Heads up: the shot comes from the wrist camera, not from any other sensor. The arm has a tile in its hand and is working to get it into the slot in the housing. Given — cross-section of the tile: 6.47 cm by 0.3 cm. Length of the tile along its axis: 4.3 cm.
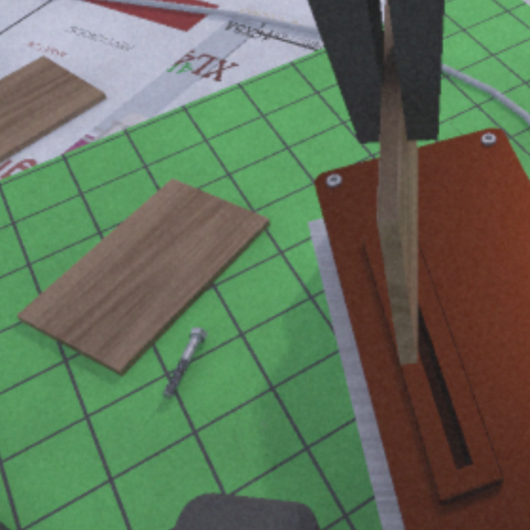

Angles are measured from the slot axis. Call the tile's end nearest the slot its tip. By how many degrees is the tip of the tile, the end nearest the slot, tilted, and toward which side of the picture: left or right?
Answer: 2° to the left
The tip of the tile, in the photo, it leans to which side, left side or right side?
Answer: left
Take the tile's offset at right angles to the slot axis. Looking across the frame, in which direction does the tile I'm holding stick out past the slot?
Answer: To the right.
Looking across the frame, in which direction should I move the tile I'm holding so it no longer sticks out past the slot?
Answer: To the left.
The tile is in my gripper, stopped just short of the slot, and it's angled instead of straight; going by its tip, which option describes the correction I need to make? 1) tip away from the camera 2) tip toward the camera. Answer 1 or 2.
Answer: 2
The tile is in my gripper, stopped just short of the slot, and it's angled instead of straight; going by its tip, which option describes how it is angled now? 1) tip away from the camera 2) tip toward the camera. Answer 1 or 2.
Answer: 1
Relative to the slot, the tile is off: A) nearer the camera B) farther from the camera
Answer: A
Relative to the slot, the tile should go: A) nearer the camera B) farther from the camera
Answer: B
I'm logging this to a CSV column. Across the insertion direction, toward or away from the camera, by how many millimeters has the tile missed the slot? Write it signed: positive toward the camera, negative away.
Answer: 1
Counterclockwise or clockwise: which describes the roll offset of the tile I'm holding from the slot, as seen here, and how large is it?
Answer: Clockwise, 15°.
